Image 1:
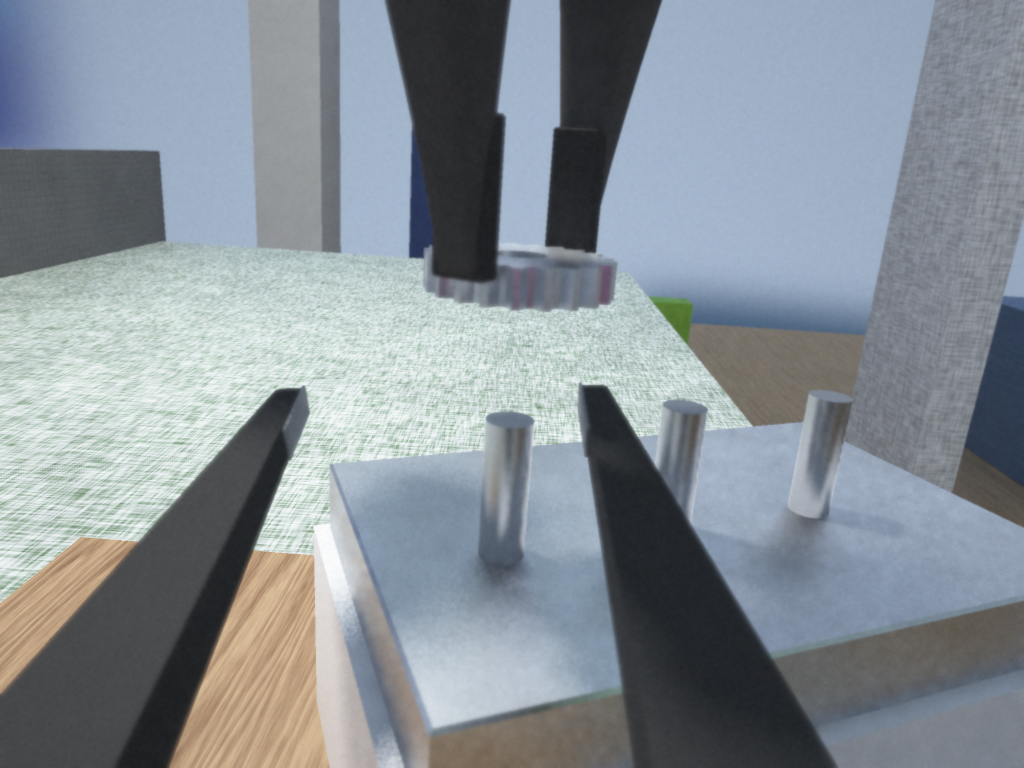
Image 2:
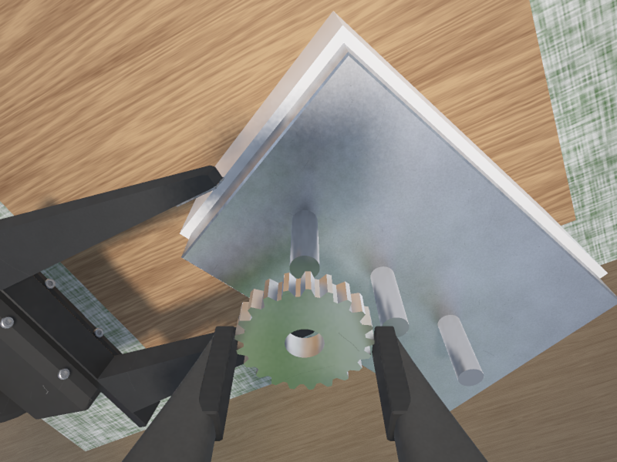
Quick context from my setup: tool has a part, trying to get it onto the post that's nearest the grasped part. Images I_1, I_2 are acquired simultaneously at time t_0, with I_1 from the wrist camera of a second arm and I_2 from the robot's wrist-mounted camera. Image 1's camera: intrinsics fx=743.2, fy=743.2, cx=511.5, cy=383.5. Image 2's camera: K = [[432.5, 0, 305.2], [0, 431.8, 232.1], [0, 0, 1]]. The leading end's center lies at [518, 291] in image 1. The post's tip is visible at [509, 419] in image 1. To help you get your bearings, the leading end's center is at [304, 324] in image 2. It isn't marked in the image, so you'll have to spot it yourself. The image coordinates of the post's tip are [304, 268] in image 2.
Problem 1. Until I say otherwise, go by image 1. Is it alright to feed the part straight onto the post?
Yes. It's lined up and straight, so guide it straight on.
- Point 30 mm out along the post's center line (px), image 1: [518, 285]
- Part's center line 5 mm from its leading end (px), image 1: [520, 267]
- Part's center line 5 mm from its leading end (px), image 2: [304, 336]
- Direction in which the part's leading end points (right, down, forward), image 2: [0.00, -0.52, 0.85]
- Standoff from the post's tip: 28.6 mm
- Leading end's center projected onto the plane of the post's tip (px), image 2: [304, 268]
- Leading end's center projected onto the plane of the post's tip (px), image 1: [509, 419]
